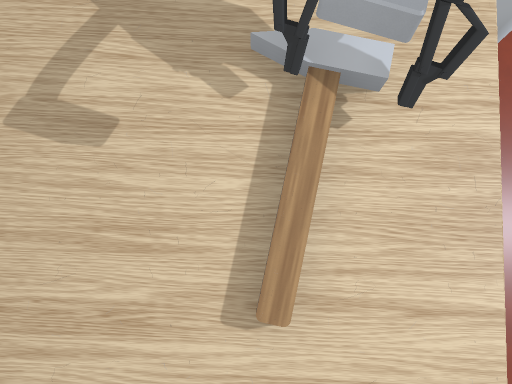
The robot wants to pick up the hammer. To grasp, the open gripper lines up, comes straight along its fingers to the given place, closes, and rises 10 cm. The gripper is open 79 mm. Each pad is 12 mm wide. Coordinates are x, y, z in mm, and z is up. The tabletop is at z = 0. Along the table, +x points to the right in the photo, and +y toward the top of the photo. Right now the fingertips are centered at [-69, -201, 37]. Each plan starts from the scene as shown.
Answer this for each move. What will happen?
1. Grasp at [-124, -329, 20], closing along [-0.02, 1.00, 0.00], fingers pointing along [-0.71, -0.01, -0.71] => A finger hits the hammer on the way in.
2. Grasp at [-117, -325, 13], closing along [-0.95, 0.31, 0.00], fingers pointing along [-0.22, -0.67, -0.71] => It swings in the fingers, since they grip too far from its center of mass.
